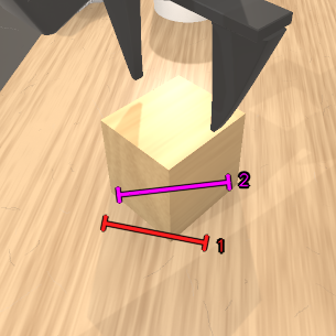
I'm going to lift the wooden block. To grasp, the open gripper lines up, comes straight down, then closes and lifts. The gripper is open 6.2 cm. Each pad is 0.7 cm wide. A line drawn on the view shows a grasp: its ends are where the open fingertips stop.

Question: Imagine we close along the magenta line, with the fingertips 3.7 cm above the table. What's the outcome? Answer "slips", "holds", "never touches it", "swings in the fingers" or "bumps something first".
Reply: slips
